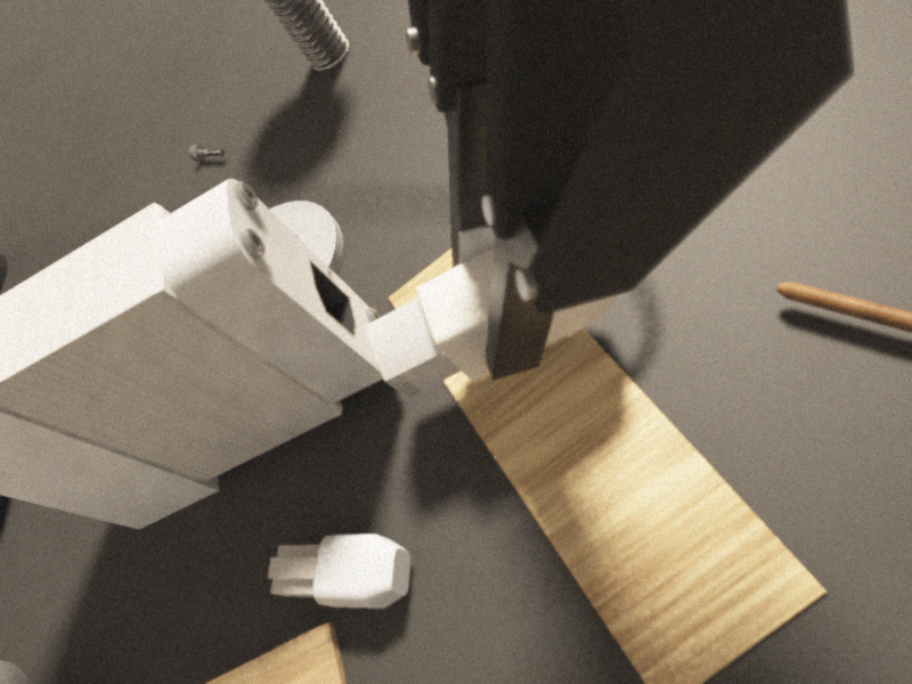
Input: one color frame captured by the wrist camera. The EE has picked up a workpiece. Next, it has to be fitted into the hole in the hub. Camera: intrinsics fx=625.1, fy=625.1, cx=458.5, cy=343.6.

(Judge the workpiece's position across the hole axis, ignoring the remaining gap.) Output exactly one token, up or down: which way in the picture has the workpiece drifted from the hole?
down

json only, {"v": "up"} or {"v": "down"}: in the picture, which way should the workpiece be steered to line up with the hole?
{"v": "up"}

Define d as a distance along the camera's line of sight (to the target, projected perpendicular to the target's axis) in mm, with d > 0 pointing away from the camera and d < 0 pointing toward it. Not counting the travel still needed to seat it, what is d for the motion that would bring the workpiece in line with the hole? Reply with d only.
4.2

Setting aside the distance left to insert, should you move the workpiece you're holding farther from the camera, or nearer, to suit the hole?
Farther
